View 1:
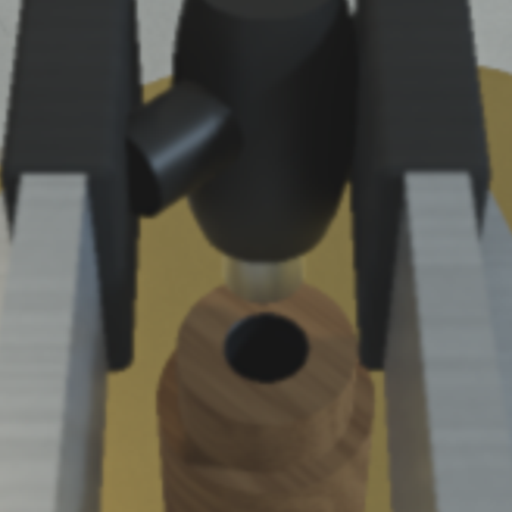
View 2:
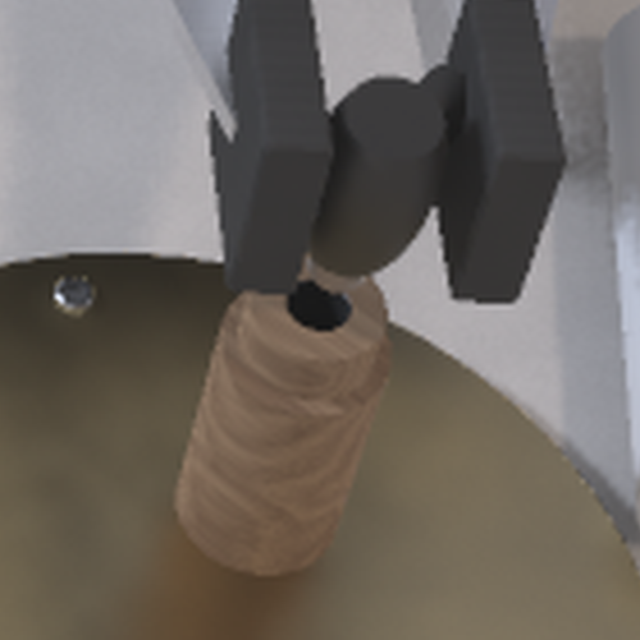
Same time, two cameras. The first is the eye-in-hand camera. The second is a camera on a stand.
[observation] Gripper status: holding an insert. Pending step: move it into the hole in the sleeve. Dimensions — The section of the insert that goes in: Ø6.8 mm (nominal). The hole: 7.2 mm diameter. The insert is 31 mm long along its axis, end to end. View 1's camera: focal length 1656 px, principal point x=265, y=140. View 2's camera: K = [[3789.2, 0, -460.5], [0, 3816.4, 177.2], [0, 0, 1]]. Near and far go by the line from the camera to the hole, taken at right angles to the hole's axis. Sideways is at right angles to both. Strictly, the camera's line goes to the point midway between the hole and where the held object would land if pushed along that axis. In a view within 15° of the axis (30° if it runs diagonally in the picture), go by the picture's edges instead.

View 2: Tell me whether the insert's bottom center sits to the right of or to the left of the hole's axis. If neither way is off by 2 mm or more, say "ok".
ok
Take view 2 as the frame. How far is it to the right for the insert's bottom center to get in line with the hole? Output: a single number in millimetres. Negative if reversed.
-0.7
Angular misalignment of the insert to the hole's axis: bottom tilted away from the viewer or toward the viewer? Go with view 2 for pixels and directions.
Away
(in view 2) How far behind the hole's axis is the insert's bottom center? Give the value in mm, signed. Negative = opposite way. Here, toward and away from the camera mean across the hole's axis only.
-1.1
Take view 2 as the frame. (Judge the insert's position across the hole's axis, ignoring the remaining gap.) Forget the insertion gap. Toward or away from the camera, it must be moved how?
Away from the camera
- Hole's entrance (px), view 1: x=266, y=347
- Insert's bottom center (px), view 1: x=263, y=276
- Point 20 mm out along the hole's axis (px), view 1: x=268, y=198
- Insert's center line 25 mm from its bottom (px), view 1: x=265, y=39
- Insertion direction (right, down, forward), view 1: [-0.01, 0.68, 0.73]
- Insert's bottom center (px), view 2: x=336, y=268
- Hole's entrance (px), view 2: x=318, y=305
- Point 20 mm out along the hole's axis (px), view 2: x=352, y=193
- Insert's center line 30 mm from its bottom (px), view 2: x=393, y=120
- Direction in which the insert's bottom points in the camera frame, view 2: [-0.03, 0.54, 0.84]
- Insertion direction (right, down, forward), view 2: [-0.03, 0.64, 0.77]
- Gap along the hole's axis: 8.4 mm
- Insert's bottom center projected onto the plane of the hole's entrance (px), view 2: x=322, y=314
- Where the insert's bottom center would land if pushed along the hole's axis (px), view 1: x=263, y=335
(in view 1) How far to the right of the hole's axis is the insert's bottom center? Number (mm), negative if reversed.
-0.3
